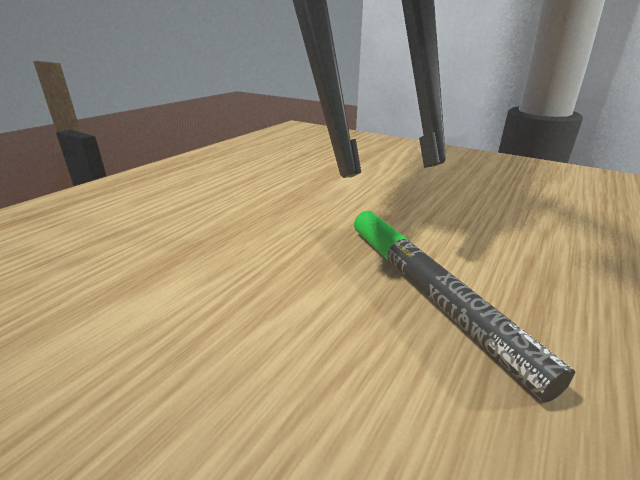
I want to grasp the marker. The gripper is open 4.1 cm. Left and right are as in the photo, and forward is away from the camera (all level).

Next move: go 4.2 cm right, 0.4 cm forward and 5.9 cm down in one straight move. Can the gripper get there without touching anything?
No.
